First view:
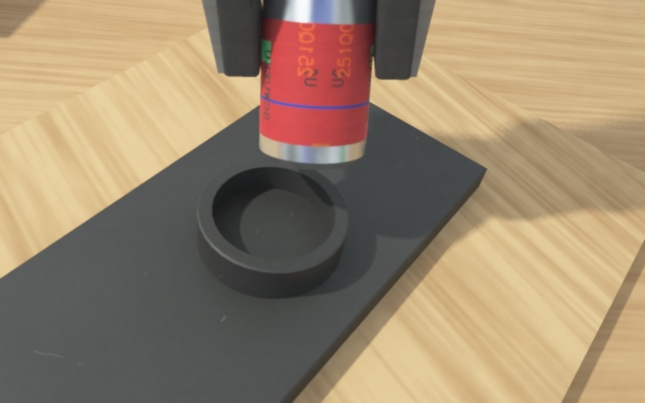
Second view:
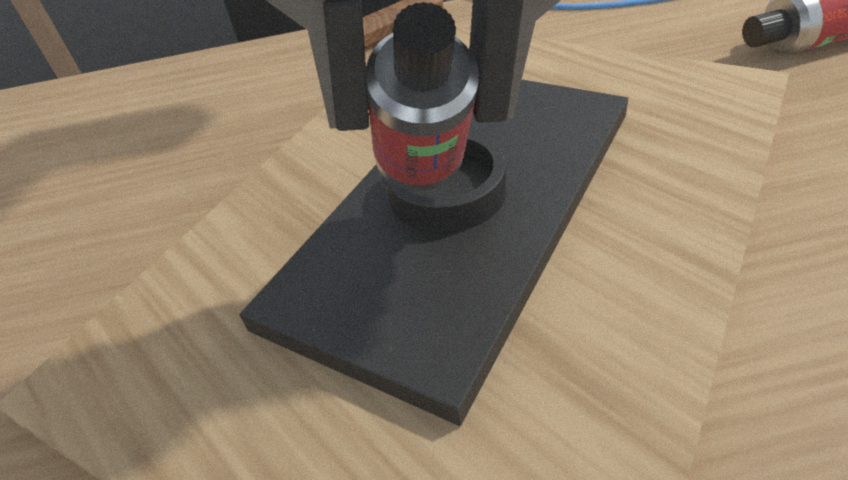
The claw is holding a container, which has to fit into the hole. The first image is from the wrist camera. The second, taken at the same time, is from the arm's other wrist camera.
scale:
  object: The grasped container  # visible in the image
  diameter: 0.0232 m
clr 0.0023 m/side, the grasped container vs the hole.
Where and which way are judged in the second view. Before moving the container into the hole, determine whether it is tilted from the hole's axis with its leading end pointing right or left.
left

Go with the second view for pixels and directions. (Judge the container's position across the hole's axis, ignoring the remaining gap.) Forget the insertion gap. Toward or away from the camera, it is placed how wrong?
Too much toward the camera

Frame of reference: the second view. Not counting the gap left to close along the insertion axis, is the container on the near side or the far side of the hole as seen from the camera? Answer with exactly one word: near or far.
near

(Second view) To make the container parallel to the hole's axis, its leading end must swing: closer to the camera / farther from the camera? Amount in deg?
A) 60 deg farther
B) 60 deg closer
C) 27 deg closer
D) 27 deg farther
C

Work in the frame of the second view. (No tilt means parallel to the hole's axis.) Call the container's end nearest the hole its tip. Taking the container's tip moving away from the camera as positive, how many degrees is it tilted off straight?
27°
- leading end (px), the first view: [312, 156]
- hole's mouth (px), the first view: [274, 210]
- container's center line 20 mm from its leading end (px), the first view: [316, 65]
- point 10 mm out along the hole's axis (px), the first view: [278, 178]
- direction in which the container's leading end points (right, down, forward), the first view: [-0.05, 0.94, 0.34]
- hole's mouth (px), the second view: [444, 165]
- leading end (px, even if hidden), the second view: [418, 153]
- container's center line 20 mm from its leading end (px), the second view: [420, 112]
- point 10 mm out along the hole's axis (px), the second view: [440, 136]
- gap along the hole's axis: 10.9 mm
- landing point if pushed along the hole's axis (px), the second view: [423, 185]
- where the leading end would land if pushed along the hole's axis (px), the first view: [305, 190]

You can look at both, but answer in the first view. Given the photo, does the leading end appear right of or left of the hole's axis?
right

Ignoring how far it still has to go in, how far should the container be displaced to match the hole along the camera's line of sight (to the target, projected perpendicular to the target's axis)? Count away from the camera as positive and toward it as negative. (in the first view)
-7.5 mm

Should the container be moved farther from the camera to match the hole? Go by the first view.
No
